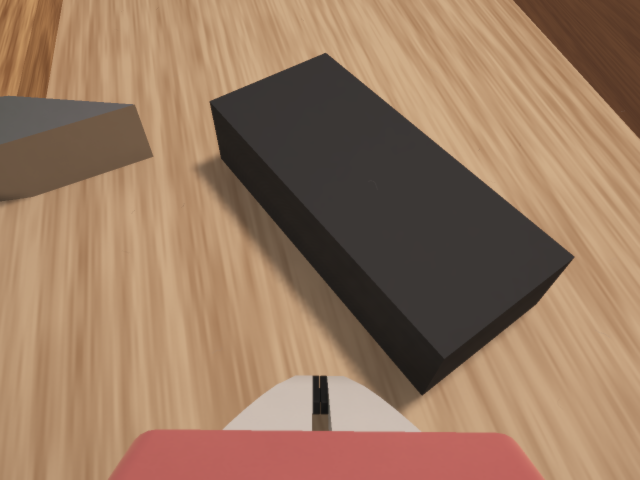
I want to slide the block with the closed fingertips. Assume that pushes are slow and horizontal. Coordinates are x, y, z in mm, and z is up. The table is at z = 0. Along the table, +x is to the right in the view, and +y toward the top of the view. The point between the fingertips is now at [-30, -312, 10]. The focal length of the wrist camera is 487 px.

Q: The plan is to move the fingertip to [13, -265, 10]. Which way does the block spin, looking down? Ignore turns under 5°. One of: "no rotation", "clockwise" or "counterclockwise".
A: counterclockwise
